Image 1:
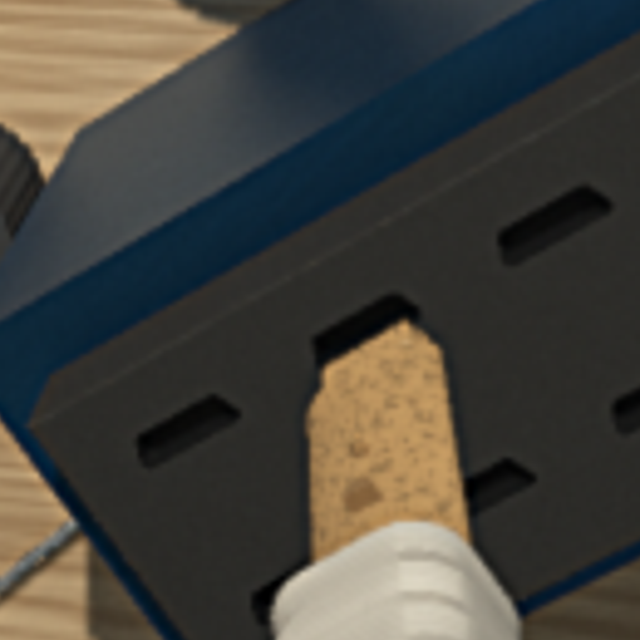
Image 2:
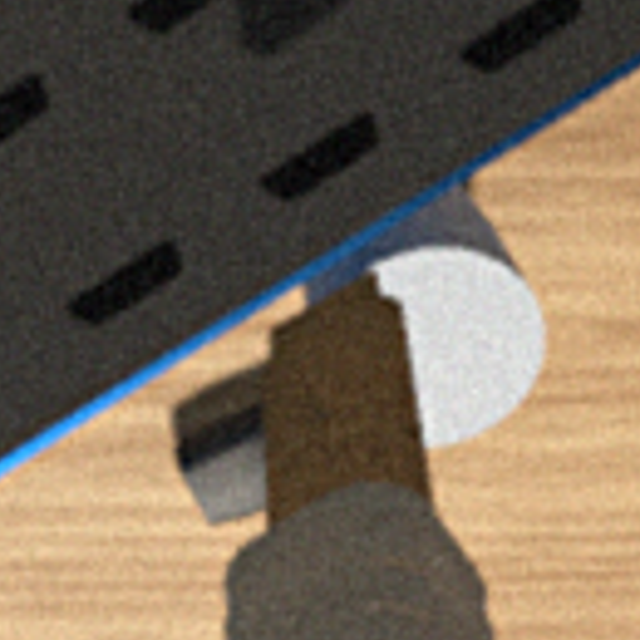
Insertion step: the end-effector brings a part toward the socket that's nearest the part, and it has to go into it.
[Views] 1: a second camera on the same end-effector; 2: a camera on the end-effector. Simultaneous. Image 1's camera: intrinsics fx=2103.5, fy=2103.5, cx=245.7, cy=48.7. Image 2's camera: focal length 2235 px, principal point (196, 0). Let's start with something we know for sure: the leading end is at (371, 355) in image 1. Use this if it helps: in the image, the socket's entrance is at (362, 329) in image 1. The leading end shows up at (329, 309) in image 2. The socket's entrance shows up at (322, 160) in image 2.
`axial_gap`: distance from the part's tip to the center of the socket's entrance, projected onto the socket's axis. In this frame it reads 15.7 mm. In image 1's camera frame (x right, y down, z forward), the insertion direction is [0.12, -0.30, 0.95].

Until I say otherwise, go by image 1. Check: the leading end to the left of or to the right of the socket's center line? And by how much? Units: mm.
Right, 1.1 mm

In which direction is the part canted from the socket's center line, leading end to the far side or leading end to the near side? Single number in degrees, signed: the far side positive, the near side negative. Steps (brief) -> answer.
Leading end at (371, 355)
30 mm back along its center line: (390, 560)
If it were straight, that would be at (344, 539)
The difference has a component of 14.2 px to the far side
At about 12.4 px/mm, that's 14.2 / 12.4 = 1.1 mm
Its tail end leans asin(1.1 / 30) = 2° that way, so its leading end points to the near side
Answer: -2

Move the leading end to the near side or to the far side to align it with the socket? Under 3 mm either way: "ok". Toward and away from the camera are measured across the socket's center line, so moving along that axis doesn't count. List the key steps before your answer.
Image 1: leading end at (371, 355), socket at (362, 329)
Image 2: leading end at (329, 309), socket at (322, 160)
Let g be the gap along the axis, d the offset away from image 1's camera, and s the offset to the right in image 1
s ≈ 1.1 mm
In image 1 it looks 2.0 mm out along the axis: 0.43 g + 0.9 d - 0.01 s = 2.0
In image 2 it looks 11.4 mm out along the axis: 0.48 g - 0.8 d - 0.35 s = 11.4
Solving: g = 15.7 mm, d = -5.3 mm
Answer: Far side

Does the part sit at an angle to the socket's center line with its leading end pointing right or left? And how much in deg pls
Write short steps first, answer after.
Leading end at (371, 355)
30 mm back along its center line: (390, 560)
If it were straight, that would be at (344, 539)
The difference has a component of 48.3 px right
At about 14.16 px/mm, that's 48.3 / 14.16 = 3.4 mm
Its tail end leans asin(3.4 / 30) = 7° that way, so its leading end points left
Answer: Left, 7°
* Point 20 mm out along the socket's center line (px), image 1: (346, 431)
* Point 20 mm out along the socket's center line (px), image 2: (361, 280)
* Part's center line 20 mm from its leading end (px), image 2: (341, 444)
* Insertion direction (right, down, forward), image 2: [-0.10, -0.40, 0.91]
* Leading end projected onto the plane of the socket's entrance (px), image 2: (301, 213)
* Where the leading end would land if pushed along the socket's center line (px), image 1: (382, 280)
